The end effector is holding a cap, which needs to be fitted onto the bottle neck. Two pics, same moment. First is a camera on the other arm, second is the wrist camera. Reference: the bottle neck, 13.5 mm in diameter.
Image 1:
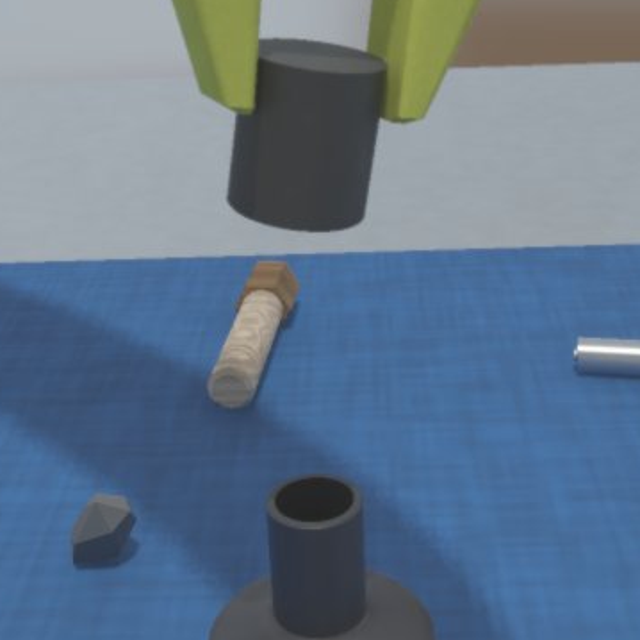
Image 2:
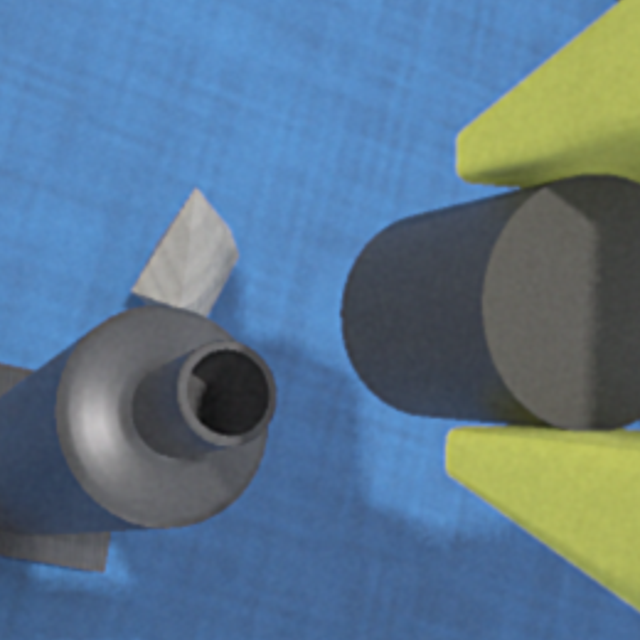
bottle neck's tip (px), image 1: [314, 499]
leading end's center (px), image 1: [295, 208]
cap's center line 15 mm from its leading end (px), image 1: [311, 91]
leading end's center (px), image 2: [431, 315]
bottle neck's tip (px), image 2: [228, 392]
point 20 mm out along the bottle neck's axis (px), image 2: [304, 365]
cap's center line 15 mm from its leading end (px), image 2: [552, 307]
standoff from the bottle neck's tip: 42.8 mm
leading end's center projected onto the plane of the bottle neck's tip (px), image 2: [229, 389]
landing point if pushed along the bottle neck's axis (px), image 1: [311, 499]
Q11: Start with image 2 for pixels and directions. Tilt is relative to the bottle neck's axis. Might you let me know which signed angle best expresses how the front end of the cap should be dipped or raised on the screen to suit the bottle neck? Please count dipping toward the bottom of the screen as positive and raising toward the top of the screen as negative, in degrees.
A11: +9°
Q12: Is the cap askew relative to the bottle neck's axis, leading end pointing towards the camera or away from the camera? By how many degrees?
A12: away, 5°
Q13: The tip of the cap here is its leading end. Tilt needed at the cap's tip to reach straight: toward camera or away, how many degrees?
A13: Toward, 5°
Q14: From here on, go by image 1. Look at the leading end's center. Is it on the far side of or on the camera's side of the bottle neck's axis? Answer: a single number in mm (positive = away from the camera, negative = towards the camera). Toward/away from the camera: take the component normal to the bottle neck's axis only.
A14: 0.1
